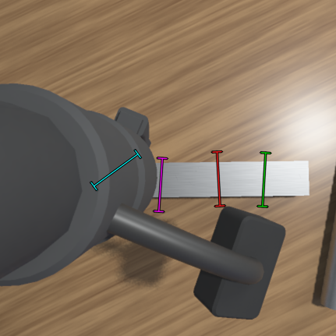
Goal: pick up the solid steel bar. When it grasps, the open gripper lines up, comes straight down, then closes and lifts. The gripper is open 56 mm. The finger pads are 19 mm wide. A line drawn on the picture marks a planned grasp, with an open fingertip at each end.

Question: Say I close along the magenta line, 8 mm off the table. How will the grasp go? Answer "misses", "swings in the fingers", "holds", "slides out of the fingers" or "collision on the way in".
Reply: swings in the fingers
